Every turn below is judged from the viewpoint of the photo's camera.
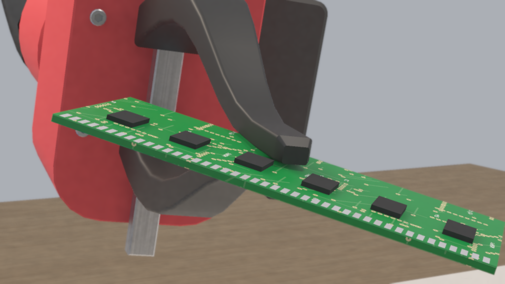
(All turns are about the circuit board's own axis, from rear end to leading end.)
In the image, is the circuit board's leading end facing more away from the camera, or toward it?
Toward
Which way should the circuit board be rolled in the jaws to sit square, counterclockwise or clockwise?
Counterclockwise
